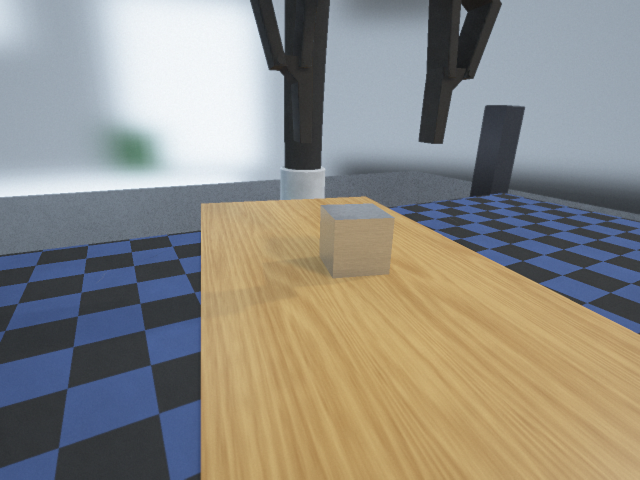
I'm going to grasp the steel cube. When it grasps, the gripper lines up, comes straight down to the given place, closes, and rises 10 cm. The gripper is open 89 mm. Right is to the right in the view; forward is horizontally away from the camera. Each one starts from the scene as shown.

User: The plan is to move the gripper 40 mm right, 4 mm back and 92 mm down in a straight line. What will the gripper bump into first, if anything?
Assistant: The steel cube

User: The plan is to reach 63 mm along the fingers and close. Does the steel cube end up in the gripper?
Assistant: Yes.

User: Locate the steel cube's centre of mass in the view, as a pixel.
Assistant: [353, 238]
